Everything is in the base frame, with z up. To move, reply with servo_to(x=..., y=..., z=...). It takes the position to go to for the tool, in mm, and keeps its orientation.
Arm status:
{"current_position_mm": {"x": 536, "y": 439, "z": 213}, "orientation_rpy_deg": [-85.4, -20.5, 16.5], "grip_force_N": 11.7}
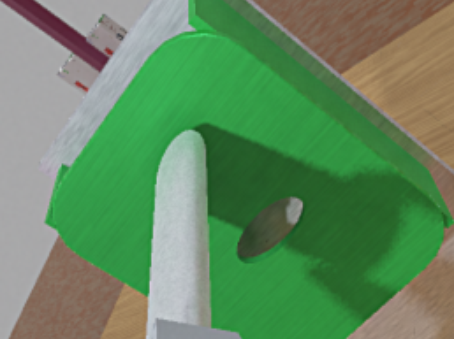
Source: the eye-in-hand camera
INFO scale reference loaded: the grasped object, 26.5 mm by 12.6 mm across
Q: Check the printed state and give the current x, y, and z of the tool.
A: {"x": 536, "y": 439, "z": 213}
